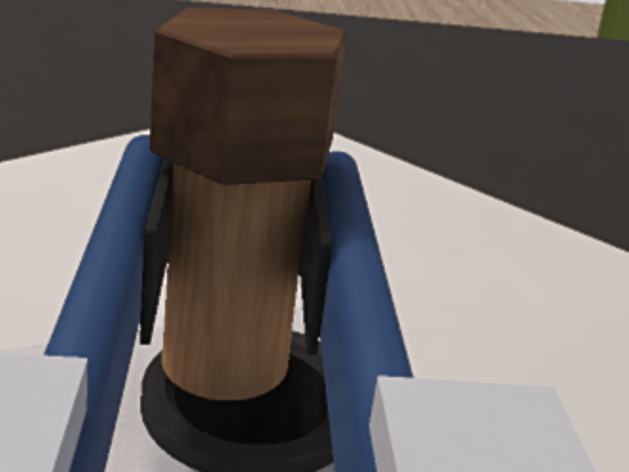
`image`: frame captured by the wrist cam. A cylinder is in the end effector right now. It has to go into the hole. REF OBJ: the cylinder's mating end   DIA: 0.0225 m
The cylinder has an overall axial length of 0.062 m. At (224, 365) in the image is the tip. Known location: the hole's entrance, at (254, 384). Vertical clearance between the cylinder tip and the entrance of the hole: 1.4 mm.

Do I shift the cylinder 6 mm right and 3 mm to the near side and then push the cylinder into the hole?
Yes. It's already straight, so go ahead.

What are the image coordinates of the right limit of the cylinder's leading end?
(279, 369)

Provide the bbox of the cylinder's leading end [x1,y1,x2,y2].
[169, 333, 279, 401]

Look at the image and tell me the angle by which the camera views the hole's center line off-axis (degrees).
53

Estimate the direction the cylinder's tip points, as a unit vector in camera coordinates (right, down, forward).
[-0.11, 0.93, 0.36]

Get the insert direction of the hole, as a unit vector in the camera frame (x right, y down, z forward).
[-0.10, 0.93, 0.34]

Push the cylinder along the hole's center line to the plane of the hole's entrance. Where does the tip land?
(224, 371)
